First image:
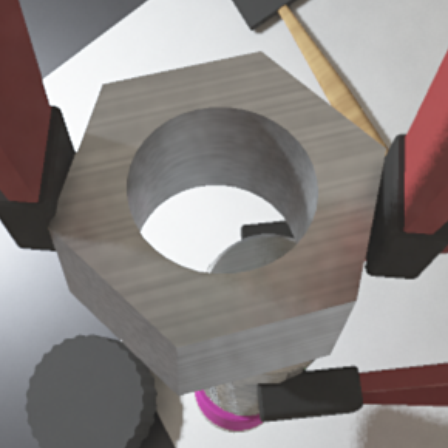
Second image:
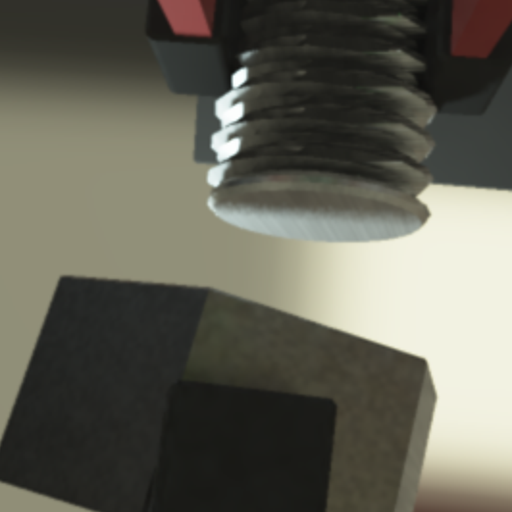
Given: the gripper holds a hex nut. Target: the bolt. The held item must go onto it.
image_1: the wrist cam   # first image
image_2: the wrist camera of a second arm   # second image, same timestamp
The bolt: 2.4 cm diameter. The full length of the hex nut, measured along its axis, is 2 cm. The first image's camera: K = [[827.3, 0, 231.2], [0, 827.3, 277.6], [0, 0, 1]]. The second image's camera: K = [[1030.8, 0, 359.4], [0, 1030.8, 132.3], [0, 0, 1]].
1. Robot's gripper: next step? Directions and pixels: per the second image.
Tilt the hex nut's back end 10 degrees right, pivoting on its leading end. Shift the hex nut 5 mm right and 8 mm closer to the camera. Then guide it straight on.
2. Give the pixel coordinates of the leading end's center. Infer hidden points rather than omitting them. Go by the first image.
[217, 256]
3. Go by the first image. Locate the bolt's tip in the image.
[270, 301]
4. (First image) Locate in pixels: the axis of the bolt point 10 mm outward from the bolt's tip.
[275, 287]
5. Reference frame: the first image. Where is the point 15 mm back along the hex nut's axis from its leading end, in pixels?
[221, 207]
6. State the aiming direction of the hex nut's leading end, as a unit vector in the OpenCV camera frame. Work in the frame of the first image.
[-0.05, 0.41, 0.91]
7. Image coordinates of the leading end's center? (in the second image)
[260, 337]
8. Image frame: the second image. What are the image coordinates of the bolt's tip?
[317, 218]
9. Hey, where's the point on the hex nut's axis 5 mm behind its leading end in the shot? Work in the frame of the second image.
[247, 383]
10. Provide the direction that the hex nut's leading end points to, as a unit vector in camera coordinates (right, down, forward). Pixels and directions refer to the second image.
[0.24, -0.90, 0.35]
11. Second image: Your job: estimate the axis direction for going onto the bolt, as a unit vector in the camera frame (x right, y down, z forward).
[0.07, -0.94, 0.32]
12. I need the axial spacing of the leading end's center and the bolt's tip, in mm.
12
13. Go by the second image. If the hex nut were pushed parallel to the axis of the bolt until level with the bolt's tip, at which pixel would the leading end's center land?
[270, 232]
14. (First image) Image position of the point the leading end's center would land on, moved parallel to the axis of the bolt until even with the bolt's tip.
[216, 275]
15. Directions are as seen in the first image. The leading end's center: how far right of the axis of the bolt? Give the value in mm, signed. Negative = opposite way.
-9
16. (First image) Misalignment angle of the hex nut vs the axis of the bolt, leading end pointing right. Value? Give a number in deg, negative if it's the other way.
-1
